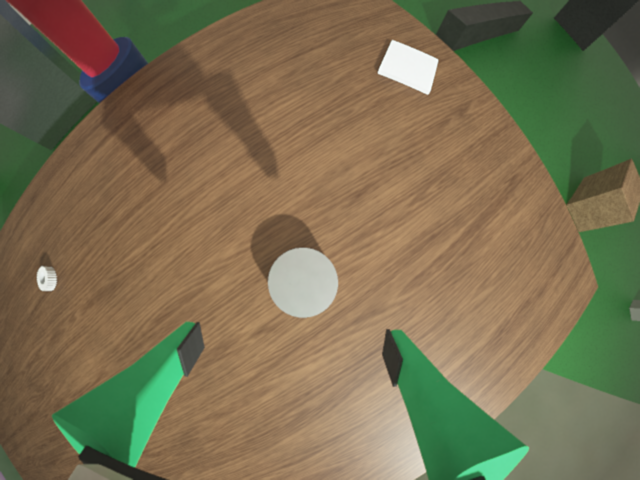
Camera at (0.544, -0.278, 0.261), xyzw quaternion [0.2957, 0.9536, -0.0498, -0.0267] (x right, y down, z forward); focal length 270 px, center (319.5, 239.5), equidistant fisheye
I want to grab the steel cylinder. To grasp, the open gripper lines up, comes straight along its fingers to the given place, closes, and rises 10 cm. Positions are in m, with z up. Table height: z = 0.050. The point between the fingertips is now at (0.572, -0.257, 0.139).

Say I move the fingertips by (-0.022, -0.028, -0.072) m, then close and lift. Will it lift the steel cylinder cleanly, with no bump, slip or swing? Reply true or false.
true

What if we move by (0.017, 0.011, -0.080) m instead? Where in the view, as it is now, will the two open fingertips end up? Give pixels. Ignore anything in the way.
(234, 334) and (346, 339)

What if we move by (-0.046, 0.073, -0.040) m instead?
(356, 374) and (474, 362)
